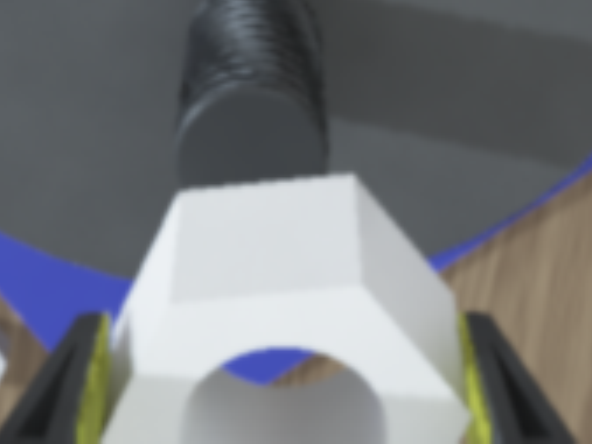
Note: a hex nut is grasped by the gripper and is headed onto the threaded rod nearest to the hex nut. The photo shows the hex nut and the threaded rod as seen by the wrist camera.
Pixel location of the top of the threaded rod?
(250, 158)

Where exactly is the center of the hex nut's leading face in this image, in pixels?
(283, 308)

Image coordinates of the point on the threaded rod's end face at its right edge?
(322, 159)

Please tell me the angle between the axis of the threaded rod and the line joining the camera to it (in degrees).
31

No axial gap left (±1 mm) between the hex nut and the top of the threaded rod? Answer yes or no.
no

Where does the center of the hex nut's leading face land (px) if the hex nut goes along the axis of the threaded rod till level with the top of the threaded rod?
(283, 183)

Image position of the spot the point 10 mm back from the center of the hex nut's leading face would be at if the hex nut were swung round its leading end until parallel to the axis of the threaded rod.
(283, 373)

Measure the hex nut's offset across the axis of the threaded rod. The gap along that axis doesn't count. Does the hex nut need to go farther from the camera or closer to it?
Closer to the camera, by 3 mm.

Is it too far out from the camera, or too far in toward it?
Too far out from the camera, 3 mm.

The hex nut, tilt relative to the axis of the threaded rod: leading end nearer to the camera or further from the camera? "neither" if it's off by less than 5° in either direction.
neither
